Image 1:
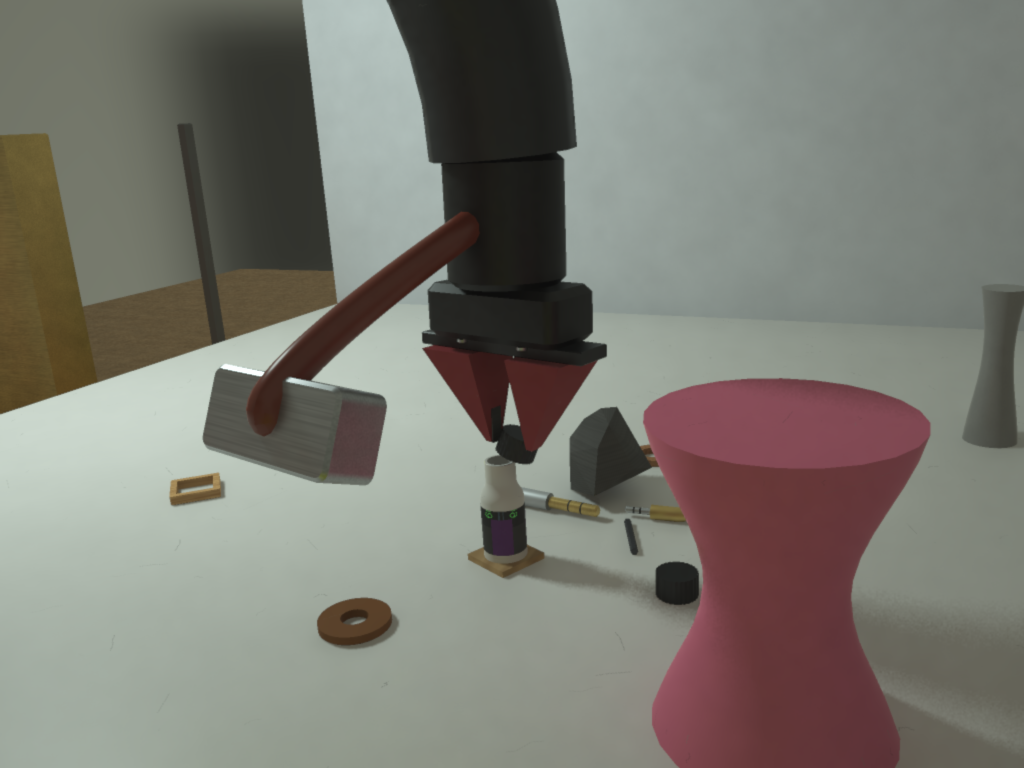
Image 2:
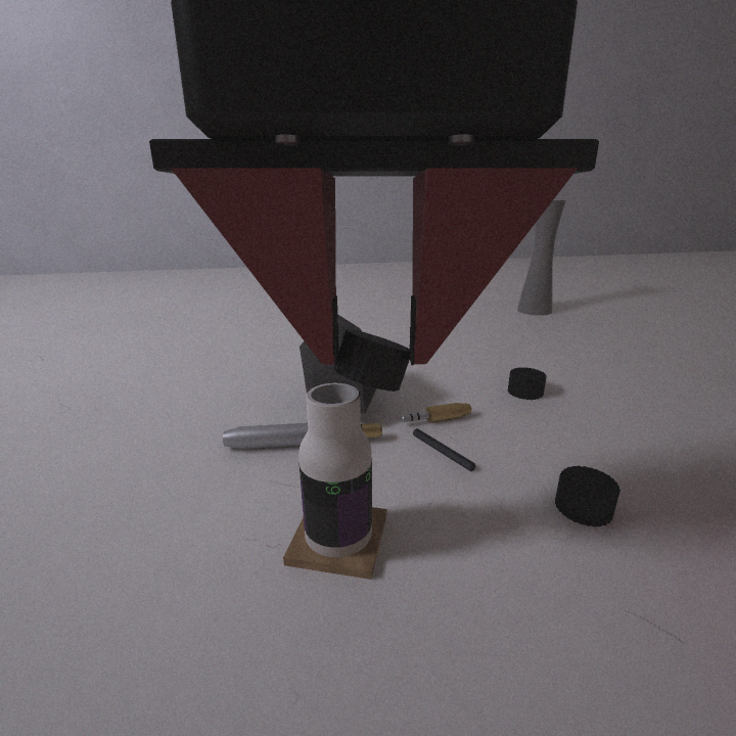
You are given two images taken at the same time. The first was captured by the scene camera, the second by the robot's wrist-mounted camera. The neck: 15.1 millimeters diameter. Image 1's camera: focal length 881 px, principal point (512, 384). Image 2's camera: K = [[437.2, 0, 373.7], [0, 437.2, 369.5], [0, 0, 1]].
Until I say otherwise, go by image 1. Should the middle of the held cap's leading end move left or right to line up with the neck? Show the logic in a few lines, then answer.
Lower end at (514, 454), neck at (499, 460)
Gap along the axis ≈ 4.6 mm
Pushed straight on, it lands at (515, 463)
Its miss has a component of 15.1 px right
Scale that way ≈ 2.1 px/mm
Offset = 15.1 / 2.1 = 7.2 mm
So: Left
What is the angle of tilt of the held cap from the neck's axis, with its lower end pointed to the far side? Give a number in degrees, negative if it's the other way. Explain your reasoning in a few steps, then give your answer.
Lower end at (514, 454)
10 mm back along its center line: (521, 435)
If it were straight, that would be at (513, 434)
The difference has a component of 0.3 px to the near side
At about 0.73 px/mm, that's 0.3 / 0.73 = 0.4 mm
Its back end leans asin(0.4 / 10) = 2° that way, so its lower end points to the far side
So: 2
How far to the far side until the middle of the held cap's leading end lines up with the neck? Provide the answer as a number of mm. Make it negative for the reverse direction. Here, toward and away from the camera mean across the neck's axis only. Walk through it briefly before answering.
Image 1: lower end at (514, 454), neck at (499, 460)
Image 2: lower end at (366, 378), neck at (333, 393)
Let g be the gap along the axis, d the offset away from image 1's camera, and s the offset to the right in image 1
s ≈ 7.2 mm
In image 1 it looks 2.1 mm out along the axis: 0.93 g + 0.36 d = 2.1
In image 2 it looks 9.3 mm across the axis (right is positive): -0.56 d + 0.83 s = 9.3
Solving: g = 4.6 mm, d = -5.9 mm
So: 5.9
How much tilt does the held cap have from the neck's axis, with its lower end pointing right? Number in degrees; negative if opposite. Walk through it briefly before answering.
Lower end at (514, 454)
10 mm back along its center line: (521, 435)
If it were straight, that would be at (513, 434)
The difference has a component of 8.0 px right
At about 2.13 px/mm, that's 8.0 / 2.13 = 3.8 mm
Its back end leans asin(3.8 / 10) = 22° that way, so its lower end points left
So: -22
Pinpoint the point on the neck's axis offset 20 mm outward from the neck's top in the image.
(497, 420)
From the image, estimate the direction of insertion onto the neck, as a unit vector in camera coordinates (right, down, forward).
[0.06, 0.96, 0.28]
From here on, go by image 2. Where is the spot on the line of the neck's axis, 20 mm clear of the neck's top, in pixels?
(330, 324)
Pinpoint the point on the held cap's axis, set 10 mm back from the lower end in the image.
(377, 344)
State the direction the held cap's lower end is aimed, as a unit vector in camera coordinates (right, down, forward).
[-0.31, 0.94, 0.16]
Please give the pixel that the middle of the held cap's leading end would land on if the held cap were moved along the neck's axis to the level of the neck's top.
(366, 393)
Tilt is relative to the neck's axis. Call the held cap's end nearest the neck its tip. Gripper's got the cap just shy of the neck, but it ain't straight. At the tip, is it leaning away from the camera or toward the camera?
Toward
